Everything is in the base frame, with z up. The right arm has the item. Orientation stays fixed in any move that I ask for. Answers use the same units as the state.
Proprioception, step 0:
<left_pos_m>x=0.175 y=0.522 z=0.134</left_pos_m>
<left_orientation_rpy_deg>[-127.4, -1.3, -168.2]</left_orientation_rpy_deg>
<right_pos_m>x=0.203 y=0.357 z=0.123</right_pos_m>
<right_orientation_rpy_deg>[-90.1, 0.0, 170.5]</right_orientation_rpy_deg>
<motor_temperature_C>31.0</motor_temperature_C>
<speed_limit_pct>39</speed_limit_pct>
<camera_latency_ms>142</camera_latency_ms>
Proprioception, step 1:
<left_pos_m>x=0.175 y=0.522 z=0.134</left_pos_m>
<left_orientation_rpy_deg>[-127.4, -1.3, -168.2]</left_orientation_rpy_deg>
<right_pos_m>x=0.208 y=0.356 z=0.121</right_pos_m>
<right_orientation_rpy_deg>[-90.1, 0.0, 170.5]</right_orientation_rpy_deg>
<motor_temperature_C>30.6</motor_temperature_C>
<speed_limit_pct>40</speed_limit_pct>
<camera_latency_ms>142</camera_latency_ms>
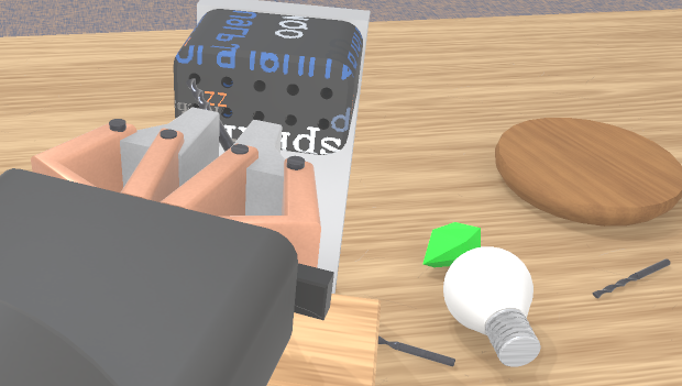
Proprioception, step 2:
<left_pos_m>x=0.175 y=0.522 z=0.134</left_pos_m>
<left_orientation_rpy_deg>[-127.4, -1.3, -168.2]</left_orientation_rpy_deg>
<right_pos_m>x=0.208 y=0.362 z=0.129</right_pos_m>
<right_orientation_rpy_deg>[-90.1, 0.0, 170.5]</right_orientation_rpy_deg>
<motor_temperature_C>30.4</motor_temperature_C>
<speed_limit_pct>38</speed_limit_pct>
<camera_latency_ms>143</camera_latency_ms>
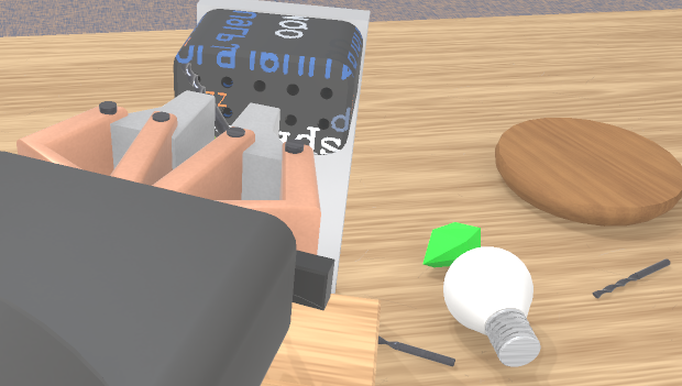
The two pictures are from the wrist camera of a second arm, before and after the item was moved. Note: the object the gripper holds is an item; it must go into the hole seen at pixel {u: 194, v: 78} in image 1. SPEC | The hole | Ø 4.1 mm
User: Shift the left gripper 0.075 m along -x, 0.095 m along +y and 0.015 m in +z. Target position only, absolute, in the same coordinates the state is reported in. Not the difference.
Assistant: x=0.100 y=0.617 z=0.149
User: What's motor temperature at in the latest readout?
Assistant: 30.4 C
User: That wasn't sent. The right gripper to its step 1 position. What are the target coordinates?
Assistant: x=0.208 y=0.356 z=0.121
